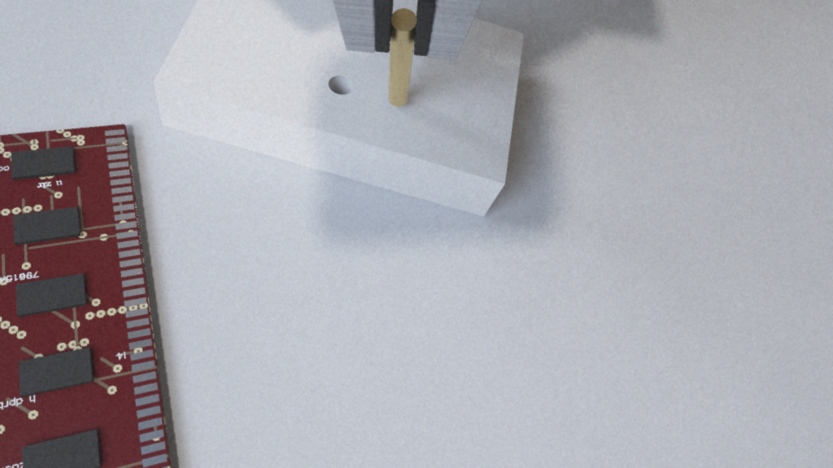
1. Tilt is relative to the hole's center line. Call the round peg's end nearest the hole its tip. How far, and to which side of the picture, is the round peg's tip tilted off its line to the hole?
7° to the right

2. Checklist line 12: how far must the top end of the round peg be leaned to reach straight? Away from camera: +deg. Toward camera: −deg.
18°

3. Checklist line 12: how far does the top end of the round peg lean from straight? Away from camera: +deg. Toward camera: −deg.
-18°

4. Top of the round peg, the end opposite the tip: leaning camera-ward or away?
Camera-ward

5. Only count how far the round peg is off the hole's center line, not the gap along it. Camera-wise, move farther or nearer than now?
Farther

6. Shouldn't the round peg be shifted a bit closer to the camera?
No

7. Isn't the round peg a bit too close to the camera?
Yes

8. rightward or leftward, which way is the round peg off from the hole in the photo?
rightward
